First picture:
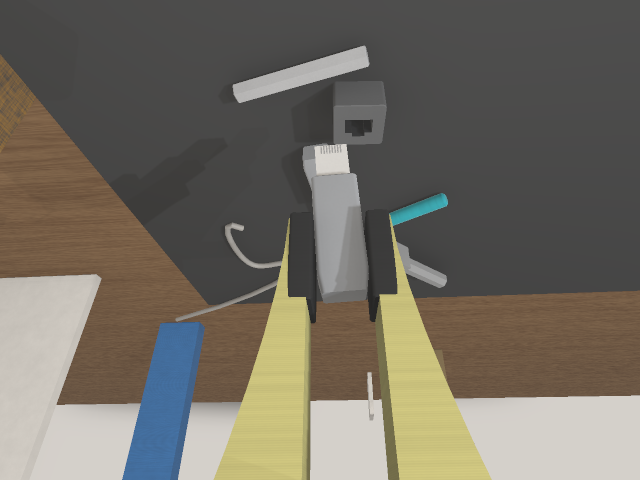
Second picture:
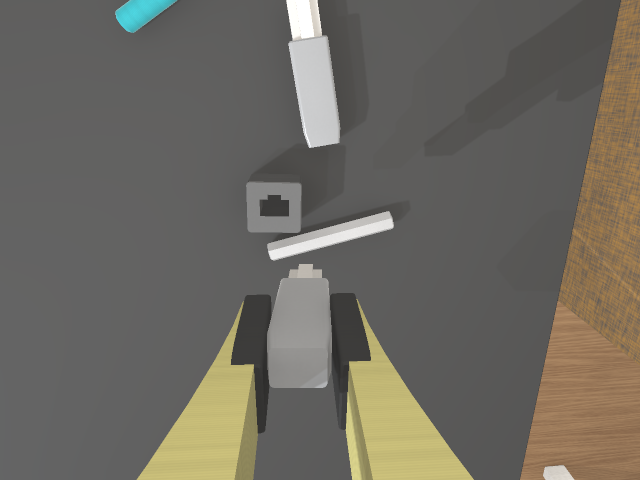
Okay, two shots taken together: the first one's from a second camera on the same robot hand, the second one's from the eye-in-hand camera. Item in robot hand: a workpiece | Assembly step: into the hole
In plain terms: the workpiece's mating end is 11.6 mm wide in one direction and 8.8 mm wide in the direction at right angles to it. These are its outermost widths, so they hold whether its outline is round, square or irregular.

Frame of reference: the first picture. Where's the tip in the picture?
[330, 150]
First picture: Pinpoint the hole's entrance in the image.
[358, 126]
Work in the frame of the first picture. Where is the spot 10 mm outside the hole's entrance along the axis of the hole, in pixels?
[359, 141]
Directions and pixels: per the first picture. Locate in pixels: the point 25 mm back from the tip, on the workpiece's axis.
[336, 207]
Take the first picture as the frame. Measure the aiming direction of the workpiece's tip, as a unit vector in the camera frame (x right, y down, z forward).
[-0.07, -0.88, 0.47]
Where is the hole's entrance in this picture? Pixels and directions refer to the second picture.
[274, 208]
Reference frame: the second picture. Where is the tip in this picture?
[306, 277]
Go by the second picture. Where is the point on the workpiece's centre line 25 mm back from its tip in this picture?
[303, 307]
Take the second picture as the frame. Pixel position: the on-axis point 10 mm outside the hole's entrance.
[273, 215]
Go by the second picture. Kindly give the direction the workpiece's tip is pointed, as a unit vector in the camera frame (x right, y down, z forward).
[-0.02, -0.24, 0.97]
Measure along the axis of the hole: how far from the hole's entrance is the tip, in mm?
32.4 mm
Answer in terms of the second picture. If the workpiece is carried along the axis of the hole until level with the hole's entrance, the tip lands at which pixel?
[303, 244]
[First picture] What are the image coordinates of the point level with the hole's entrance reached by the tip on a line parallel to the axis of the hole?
[329, 95]
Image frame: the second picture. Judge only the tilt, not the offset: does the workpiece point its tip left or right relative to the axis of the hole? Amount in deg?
4° right
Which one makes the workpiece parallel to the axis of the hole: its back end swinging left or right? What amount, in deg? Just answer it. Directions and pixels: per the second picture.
4° right
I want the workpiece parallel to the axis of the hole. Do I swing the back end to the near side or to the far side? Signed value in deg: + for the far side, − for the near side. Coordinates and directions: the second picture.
6
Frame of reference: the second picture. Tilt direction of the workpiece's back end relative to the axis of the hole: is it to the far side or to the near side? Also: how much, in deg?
6° to the near side
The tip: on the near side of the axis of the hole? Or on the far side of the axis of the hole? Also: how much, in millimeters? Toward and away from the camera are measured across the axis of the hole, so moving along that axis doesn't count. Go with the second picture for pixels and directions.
16.7 mm to the far side
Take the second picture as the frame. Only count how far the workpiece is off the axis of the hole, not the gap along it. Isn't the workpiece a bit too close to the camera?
No
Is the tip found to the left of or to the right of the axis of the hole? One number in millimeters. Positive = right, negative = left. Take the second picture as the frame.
13.1
